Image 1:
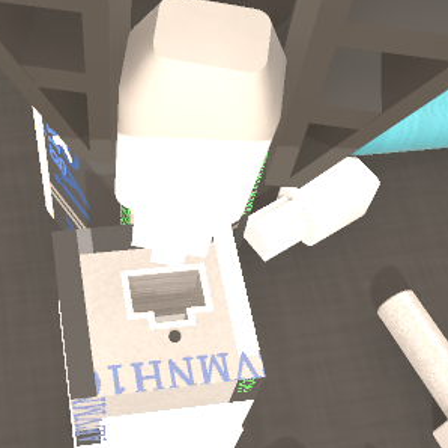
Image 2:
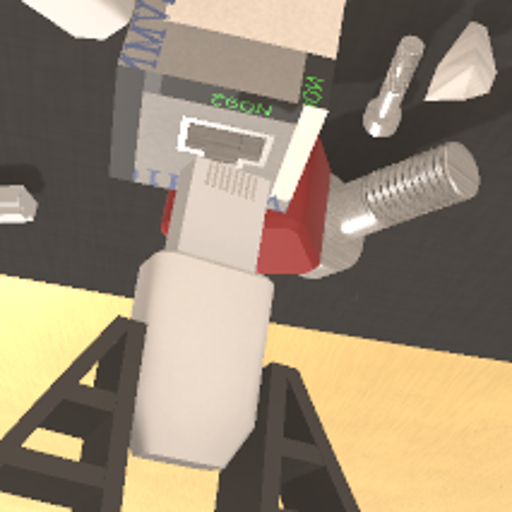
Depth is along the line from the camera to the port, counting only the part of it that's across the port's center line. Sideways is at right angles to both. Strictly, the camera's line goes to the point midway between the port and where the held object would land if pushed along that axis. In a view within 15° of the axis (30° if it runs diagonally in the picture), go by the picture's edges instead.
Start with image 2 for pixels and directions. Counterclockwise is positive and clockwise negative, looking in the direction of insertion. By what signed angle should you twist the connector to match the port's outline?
+16°
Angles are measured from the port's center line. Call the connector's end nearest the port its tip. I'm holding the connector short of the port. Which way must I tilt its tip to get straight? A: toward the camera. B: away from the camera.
B
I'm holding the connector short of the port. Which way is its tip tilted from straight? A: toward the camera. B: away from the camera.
A
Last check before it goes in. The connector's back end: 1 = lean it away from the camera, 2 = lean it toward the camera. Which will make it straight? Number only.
2
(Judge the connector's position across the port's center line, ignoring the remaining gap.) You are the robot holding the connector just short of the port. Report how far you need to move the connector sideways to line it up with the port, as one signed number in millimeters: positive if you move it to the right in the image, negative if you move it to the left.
-1.1 mm
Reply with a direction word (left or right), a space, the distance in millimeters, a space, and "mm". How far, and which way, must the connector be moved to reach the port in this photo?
left 1.1 mm
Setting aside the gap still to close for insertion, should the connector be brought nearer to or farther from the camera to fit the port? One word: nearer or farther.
farther
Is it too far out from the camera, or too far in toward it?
Too far in toward the camera, 5.1 mm.
